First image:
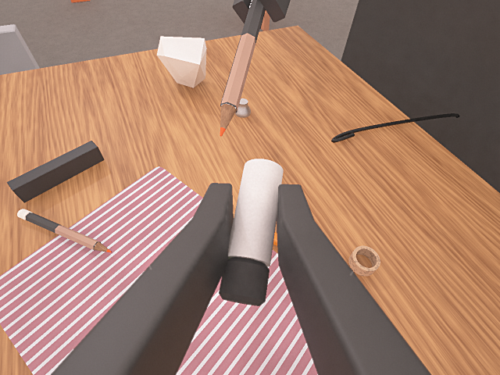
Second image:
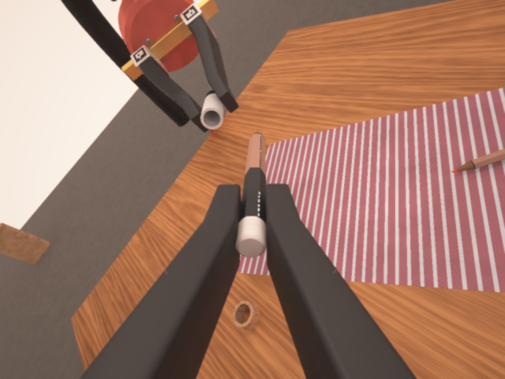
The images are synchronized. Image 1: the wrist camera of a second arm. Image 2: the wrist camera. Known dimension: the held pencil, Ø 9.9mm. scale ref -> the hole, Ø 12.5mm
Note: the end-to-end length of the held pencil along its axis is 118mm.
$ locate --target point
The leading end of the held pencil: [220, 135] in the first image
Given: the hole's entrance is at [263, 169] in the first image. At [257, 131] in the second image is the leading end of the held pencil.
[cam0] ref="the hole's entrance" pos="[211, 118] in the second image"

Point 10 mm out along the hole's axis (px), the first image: [267, 149]
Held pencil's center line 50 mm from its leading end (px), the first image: [242, 61]
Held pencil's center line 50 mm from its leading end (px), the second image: [256, 161]
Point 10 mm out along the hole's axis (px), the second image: [211, 123]
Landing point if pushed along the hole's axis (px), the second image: [255, 118]
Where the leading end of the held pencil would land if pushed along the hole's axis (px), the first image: [209, 179]

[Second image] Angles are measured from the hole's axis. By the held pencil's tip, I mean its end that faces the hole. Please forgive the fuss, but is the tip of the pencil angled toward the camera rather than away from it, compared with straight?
No

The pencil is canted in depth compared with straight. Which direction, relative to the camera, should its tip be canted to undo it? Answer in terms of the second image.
Toward the camera

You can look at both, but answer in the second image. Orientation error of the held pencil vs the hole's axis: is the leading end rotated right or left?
Right

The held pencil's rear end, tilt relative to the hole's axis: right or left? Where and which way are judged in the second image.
Left

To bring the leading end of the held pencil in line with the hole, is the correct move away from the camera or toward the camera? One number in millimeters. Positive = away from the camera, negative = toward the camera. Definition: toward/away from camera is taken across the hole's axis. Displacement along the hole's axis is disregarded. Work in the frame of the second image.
-0.2

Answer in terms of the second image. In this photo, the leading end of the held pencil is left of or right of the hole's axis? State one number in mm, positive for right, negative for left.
32.0
